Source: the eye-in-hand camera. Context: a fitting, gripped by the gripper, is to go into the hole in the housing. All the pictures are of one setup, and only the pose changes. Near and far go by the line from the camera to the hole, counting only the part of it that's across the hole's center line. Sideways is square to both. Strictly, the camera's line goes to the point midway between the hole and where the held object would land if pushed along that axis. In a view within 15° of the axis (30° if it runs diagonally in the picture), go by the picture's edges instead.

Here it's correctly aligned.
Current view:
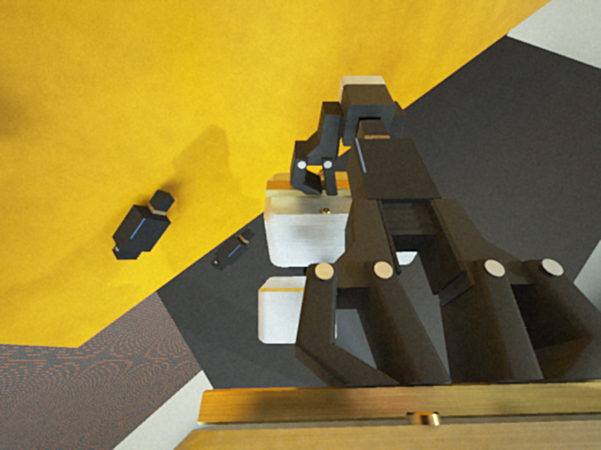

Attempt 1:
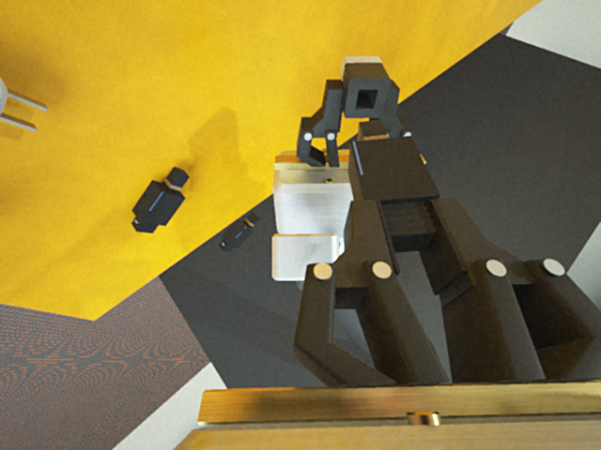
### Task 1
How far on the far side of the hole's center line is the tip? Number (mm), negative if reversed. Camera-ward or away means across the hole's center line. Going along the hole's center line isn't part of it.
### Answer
-2.3
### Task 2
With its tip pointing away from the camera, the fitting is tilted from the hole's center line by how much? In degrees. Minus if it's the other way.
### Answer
0
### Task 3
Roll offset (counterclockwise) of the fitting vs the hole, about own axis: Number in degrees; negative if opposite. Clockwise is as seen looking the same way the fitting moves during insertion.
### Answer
6
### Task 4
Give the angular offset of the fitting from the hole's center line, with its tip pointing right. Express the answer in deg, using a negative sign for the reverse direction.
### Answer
0
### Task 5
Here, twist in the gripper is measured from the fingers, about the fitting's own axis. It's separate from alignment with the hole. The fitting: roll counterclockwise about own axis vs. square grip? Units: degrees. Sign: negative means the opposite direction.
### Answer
6
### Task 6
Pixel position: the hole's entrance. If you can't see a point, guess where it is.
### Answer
(366, 99)
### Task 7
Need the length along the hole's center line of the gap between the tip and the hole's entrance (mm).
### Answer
30.9 mm

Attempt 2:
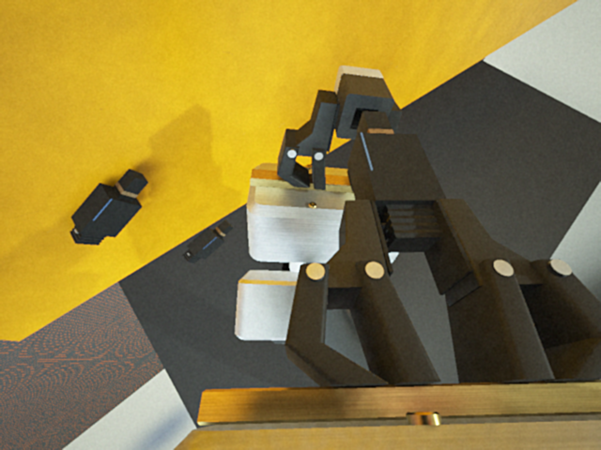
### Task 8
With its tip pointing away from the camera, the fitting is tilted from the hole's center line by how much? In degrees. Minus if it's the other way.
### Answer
-5
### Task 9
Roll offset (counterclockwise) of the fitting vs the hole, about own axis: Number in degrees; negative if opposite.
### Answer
3
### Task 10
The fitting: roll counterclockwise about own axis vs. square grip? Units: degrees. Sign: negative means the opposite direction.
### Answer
-4
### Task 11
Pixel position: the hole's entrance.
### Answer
(363, 119)
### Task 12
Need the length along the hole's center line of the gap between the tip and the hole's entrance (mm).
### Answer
2.1 mm

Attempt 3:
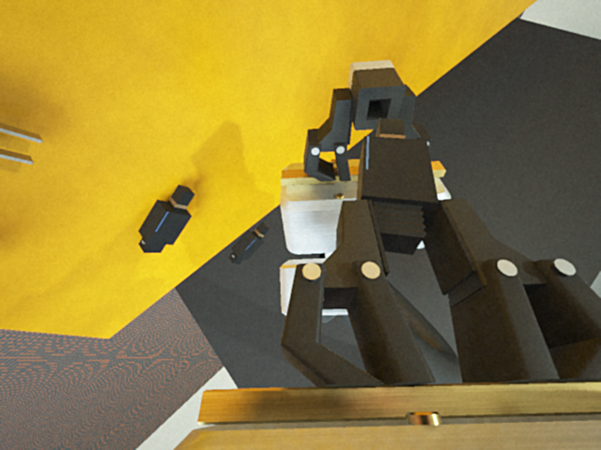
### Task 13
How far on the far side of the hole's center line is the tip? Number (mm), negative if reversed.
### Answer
2.8
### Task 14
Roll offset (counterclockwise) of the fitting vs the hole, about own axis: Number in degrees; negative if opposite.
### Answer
0
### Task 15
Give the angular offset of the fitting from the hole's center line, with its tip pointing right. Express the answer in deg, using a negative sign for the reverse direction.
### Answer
10
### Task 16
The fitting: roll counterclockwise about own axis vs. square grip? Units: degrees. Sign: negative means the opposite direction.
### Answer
3
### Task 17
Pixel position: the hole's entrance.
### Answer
(378, 109)
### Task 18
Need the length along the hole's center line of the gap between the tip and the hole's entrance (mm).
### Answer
14.4 mm

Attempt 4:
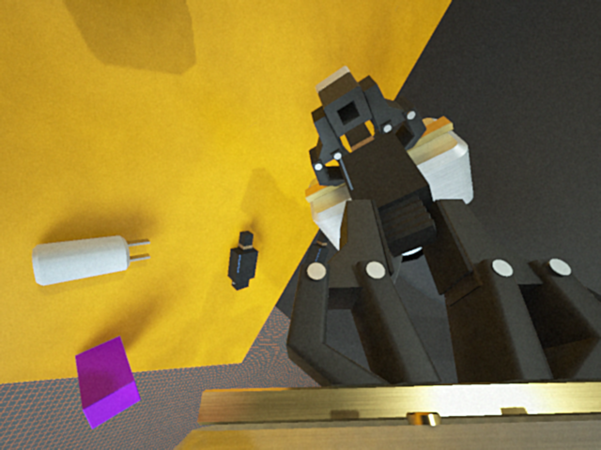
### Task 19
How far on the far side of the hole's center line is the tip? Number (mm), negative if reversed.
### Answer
-4.0
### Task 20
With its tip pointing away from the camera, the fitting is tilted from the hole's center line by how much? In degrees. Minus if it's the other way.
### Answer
0
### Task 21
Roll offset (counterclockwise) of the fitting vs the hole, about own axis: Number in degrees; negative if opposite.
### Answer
1
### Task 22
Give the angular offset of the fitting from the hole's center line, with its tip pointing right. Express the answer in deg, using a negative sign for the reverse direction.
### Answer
0
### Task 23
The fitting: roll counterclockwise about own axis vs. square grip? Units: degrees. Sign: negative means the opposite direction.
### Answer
32
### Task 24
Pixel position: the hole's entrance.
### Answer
(348, 113)
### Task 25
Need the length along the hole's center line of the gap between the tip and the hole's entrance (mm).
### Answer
28.6 mm

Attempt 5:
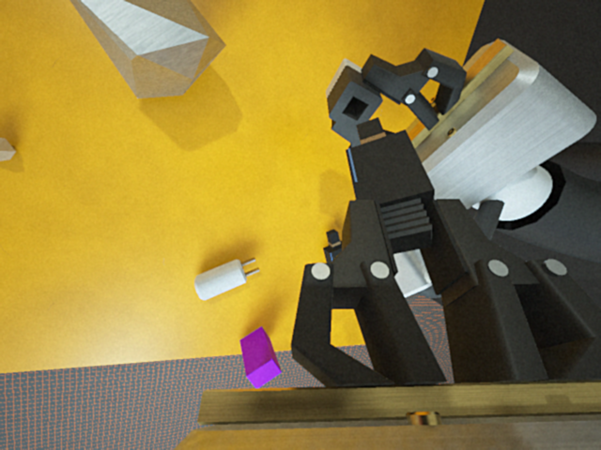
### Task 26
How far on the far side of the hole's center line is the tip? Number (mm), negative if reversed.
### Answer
-1.6
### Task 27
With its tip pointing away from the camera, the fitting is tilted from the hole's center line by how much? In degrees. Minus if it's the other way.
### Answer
-1
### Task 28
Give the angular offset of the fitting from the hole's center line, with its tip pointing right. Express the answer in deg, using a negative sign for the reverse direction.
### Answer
-1
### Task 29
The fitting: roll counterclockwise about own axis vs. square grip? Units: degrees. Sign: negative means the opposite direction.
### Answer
23
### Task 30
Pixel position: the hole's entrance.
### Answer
(355, 109)
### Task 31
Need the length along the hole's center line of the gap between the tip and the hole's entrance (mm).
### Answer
25.8 mm

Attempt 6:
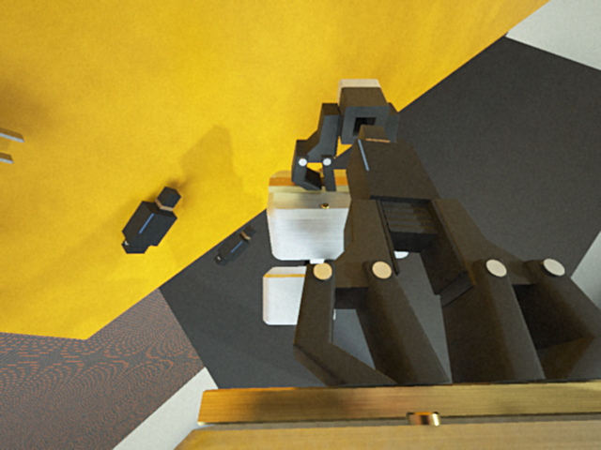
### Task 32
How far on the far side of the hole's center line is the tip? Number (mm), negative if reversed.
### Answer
-2.2
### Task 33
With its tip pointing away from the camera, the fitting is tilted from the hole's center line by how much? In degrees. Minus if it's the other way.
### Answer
3
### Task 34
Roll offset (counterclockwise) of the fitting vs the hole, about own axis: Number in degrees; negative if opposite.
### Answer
-6
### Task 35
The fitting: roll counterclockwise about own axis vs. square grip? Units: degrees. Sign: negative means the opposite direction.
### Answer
-6
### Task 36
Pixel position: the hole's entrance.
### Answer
(363, 126)
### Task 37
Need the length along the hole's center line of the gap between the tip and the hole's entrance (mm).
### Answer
11.4 mm
